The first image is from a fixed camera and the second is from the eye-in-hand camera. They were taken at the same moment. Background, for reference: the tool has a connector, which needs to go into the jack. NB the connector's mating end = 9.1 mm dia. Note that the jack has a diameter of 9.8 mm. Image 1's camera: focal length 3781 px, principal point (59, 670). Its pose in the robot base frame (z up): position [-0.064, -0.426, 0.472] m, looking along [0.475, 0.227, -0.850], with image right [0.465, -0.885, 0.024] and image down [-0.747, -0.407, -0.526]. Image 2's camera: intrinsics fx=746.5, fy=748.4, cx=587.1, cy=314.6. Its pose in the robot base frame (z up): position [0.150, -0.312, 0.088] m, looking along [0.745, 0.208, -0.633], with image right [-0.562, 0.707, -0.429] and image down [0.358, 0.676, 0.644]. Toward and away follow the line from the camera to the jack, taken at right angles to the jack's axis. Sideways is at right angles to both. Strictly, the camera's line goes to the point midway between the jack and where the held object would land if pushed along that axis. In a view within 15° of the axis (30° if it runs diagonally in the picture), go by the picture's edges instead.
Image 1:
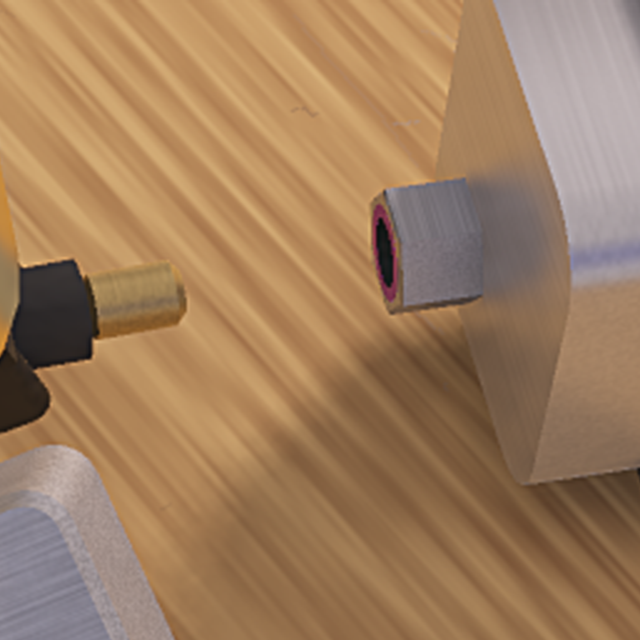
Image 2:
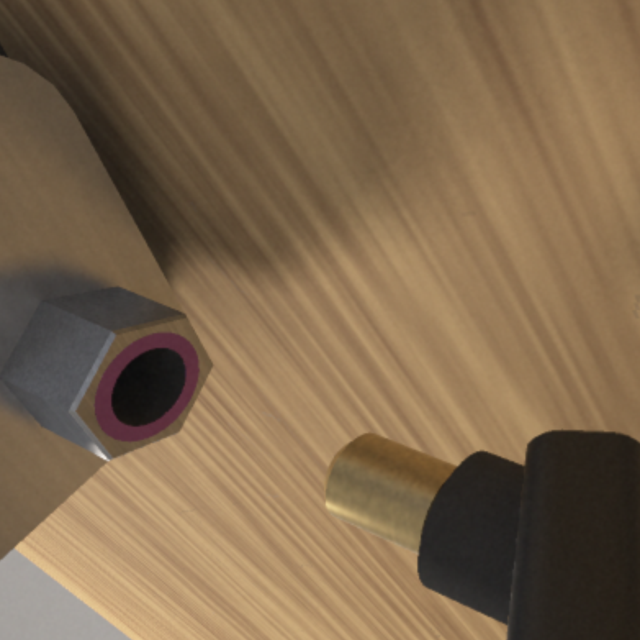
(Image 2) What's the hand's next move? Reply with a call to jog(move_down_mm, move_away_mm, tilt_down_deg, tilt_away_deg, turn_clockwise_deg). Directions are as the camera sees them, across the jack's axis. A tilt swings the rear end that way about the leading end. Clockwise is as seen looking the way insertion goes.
jog(0.5, 1.5, 1, 2, 0)

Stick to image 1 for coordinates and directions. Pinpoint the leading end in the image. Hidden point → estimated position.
(180, 291)

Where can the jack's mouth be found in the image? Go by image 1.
(385, 252)

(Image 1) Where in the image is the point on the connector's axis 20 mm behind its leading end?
(38, 317)

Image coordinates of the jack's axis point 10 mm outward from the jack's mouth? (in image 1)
(314, 262)

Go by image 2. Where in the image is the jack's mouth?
(150, 386)

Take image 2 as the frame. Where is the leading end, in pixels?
(345, 470)

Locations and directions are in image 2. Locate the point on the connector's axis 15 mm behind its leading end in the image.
(468, 522)

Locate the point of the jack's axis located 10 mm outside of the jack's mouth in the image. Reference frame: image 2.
(214, 416)

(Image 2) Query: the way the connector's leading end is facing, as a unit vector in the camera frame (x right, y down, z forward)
[-0.91, -0.27, 0.33]

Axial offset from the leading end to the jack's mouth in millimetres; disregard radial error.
29.2 mm

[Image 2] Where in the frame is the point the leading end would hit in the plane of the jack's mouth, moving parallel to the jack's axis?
(143, 378)

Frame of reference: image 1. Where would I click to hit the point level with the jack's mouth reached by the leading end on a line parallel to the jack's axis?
(387, 261)

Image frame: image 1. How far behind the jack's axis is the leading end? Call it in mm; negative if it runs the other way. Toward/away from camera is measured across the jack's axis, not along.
-1.0

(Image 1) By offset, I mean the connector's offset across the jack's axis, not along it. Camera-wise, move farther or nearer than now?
Farther
